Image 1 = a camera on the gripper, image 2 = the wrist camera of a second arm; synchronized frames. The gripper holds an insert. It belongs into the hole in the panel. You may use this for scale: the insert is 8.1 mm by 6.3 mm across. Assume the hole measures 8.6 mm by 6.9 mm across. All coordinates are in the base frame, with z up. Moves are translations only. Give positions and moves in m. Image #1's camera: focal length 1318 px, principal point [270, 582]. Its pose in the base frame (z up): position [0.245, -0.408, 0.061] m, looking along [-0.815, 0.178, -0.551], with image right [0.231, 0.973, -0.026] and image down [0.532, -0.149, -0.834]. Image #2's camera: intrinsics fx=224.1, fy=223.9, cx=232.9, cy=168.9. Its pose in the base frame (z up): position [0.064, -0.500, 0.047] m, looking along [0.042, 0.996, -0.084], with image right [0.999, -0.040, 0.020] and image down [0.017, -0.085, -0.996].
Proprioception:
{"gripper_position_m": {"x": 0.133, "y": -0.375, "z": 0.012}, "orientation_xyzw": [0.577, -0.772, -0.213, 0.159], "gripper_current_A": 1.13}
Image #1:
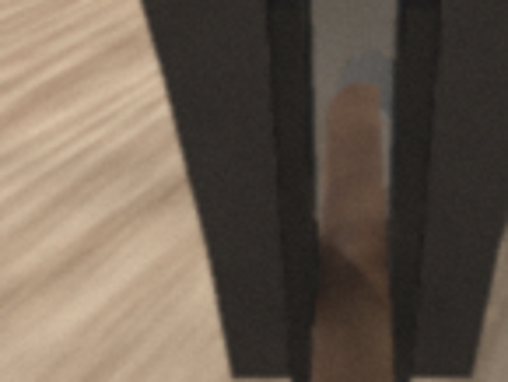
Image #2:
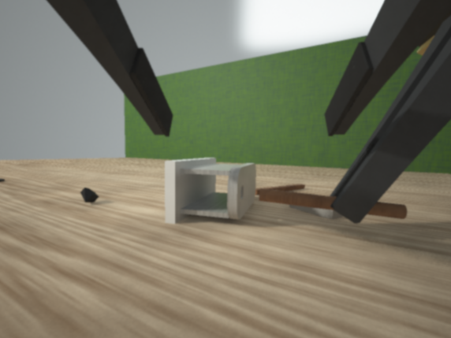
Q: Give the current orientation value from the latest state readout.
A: [0.577, -0.772, -0.213, 0.159]
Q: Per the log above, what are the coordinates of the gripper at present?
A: {"x": 0.133, "y": -0.375, "z": 0.012}
